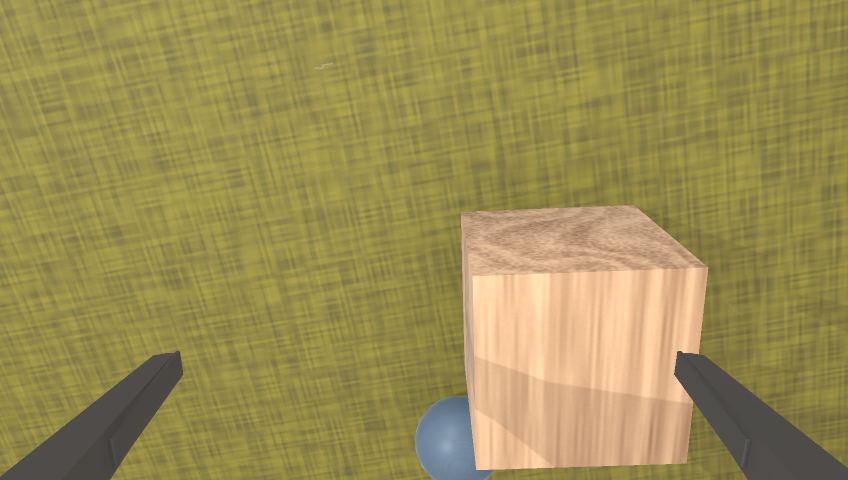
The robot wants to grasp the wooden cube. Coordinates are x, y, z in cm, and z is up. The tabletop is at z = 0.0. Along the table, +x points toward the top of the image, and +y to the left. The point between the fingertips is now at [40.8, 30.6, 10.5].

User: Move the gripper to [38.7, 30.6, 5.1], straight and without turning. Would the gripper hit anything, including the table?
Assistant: Yes.

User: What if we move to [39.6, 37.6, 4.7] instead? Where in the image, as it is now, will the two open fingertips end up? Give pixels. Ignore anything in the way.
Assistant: [15, 296] and [342, 296]

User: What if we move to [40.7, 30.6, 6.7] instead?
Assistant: [240, 288] and [616, 287]

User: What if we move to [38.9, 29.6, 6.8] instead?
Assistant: [283, 354] and [649, 354]

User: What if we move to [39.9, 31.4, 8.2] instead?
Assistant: [188, 345] and [595, 345]

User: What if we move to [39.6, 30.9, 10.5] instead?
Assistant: [172, 414] and [650, 415]

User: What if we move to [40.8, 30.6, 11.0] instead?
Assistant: [170, 377] and [686, 377]

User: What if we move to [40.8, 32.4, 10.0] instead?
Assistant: [97, 350] and [571, 350]
